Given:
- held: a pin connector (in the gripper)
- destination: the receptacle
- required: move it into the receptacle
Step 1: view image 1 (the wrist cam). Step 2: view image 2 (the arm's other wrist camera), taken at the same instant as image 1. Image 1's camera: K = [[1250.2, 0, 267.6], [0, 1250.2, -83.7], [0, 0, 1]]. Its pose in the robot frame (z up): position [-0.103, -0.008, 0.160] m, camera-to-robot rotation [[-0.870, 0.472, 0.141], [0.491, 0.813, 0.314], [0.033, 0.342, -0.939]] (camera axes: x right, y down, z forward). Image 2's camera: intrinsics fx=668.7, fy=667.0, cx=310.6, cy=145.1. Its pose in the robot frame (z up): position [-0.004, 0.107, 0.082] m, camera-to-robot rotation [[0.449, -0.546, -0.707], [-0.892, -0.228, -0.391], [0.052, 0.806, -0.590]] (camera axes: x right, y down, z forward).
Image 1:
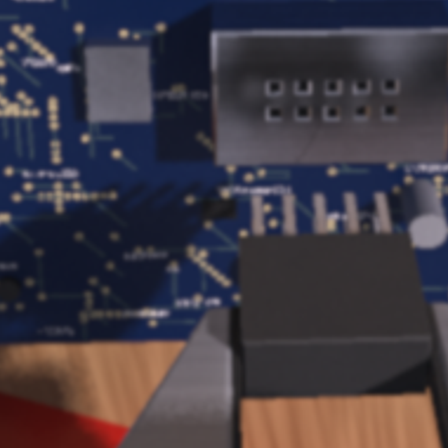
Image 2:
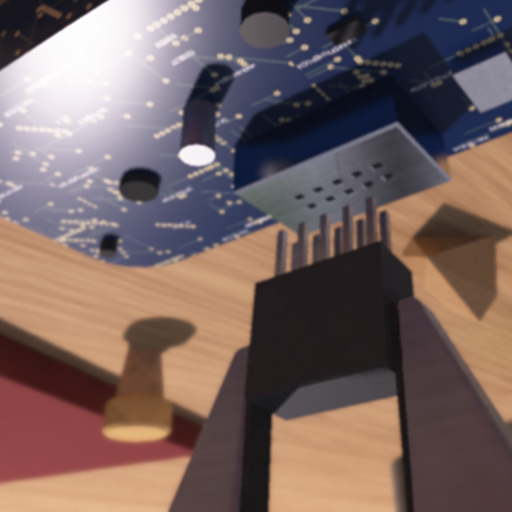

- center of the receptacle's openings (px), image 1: [332, 100]
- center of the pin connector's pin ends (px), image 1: [318, 209]
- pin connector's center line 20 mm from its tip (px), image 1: [332, 342]
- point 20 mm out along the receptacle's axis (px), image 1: [347, 191]
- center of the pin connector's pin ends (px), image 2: [332, 222]
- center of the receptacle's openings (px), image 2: [343, 187]
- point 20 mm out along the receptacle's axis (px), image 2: [354, 310]
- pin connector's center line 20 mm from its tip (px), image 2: [331, 364]
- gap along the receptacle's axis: 1.07 cm
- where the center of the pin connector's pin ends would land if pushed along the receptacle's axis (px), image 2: [327, 158]
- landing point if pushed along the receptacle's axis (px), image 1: [311, 160]

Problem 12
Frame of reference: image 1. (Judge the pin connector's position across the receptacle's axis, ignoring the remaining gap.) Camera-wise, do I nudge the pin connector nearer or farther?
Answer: nearer

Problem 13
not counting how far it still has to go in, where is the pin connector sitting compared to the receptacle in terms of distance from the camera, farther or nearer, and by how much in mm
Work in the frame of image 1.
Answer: farther, 7.9 mm

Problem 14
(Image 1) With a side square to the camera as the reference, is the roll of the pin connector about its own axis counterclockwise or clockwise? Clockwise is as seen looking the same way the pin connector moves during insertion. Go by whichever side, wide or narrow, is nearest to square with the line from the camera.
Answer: clockwise

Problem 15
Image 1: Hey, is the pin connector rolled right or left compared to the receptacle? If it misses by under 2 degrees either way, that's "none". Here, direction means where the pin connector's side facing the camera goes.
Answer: none

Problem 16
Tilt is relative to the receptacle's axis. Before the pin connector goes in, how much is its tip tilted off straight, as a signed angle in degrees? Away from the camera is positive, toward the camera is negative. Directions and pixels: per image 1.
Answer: -7°

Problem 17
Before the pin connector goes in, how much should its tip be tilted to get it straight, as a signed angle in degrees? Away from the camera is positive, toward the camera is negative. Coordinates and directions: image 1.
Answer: +7°

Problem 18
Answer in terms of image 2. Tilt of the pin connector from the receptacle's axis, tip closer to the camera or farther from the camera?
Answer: farther

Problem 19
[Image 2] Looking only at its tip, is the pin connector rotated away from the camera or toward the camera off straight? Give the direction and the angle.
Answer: Away from the camera, 6°
